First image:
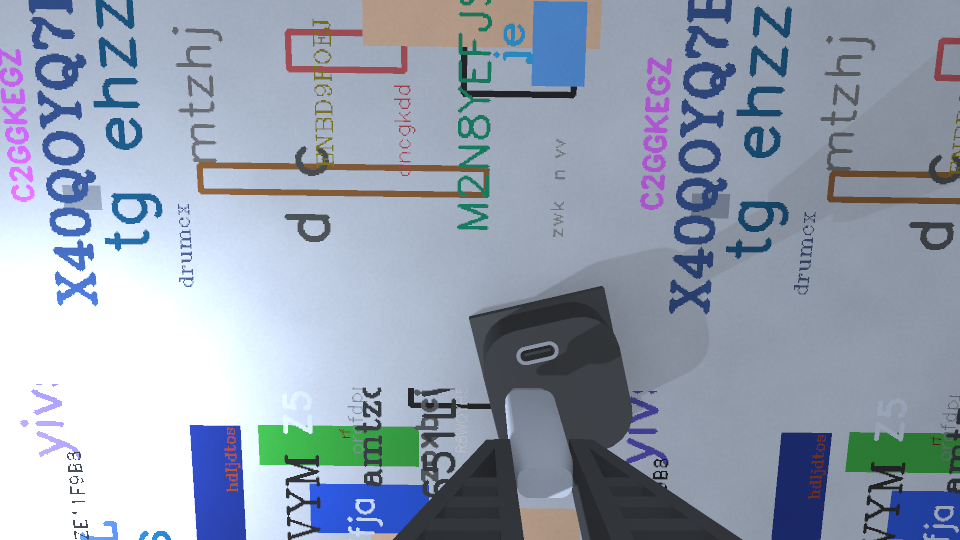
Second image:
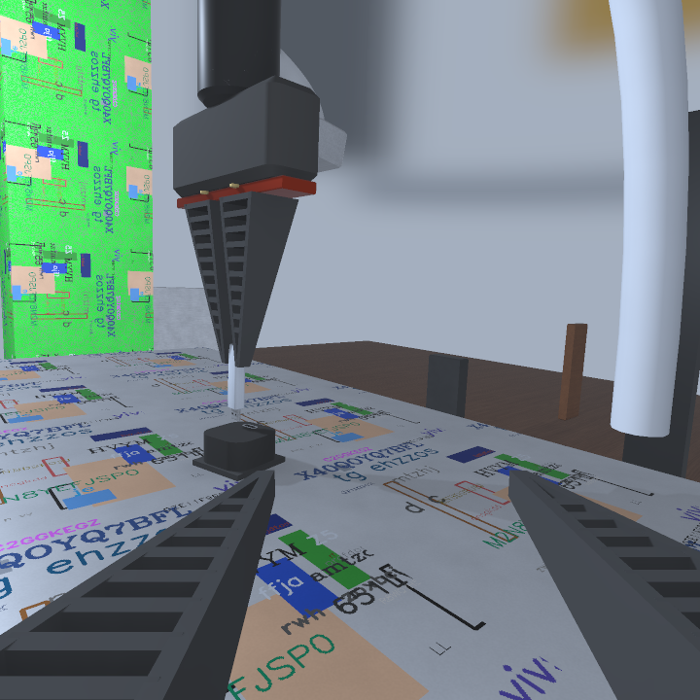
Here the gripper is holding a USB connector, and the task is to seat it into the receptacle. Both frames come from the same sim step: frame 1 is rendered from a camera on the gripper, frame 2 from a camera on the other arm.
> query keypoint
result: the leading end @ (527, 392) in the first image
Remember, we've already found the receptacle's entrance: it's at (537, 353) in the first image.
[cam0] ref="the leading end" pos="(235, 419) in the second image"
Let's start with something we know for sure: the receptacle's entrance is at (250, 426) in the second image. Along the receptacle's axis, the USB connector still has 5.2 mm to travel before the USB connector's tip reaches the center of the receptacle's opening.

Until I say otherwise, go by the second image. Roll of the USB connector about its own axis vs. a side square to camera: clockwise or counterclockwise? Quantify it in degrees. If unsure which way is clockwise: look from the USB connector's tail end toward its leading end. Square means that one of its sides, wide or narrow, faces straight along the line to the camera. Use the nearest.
Can't tell exactly from this view: somewhere between 2.0° counterclockwise and 35.0° counterclockwise. A closer look or another angle would help.
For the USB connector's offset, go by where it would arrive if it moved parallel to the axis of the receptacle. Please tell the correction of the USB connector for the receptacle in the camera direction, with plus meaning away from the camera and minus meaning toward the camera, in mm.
+2 mm
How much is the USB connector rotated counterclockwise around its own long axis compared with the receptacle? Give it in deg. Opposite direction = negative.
-13.3
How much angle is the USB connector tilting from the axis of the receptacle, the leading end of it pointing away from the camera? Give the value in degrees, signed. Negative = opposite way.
-0.1
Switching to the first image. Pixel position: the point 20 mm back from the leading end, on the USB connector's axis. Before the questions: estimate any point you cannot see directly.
(534, 425)
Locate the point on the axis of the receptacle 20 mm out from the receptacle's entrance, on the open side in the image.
(545, 380)
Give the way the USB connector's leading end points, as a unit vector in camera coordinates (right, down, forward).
[0.00, -0.17, 0.99]
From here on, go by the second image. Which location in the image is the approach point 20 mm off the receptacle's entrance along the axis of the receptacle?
(250, 394)
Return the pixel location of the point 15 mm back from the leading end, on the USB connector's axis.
(236, 394)
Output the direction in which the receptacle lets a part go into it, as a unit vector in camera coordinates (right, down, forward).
[-0.04, 0.99, 0.13]
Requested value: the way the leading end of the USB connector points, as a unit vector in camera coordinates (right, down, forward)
[-0.04, 0.99, 0.12]
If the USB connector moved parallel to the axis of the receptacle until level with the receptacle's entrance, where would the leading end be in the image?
(235, 427)
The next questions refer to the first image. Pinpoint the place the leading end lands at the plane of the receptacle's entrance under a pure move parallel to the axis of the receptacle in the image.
(526, 385)
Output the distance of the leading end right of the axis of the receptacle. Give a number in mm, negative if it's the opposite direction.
-4
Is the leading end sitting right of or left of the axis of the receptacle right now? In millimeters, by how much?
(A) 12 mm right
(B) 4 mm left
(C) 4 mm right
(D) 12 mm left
B
